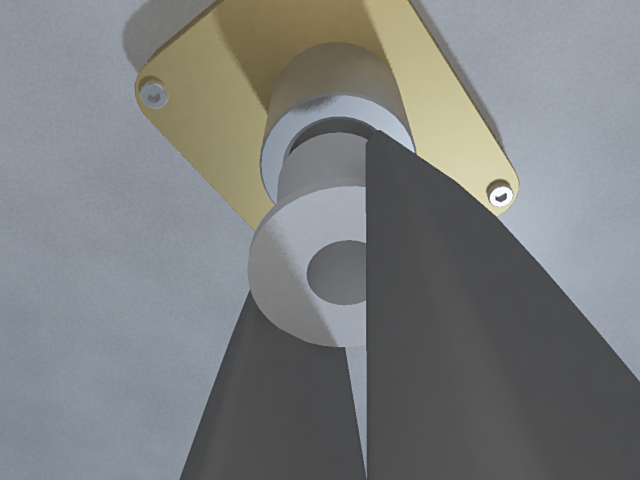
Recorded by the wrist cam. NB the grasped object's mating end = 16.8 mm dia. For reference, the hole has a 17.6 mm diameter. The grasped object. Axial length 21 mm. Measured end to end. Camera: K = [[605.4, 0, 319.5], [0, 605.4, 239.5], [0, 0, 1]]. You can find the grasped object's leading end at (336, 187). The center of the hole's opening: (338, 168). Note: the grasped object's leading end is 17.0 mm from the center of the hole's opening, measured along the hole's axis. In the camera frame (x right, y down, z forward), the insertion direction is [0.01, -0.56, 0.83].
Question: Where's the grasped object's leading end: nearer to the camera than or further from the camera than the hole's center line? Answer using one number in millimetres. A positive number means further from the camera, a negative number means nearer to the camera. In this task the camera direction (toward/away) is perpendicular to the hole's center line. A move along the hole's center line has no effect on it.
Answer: -6

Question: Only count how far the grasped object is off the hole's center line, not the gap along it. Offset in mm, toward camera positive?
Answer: 6 mm

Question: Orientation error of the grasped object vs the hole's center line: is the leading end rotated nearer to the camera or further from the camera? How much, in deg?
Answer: 1° further

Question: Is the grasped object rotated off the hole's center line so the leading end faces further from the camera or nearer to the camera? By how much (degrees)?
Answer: 1° further

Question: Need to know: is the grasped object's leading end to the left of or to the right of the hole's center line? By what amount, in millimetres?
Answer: 0 mm

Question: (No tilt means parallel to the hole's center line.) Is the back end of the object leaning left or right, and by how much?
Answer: Right, 2°
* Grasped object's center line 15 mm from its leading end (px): (343, 245)
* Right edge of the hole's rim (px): (389, 166)
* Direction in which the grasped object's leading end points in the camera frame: [-0.03, -0.55, 0.84]
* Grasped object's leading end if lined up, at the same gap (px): (340, 222)
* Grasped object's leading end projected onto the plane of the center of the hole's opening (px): (334, 137)
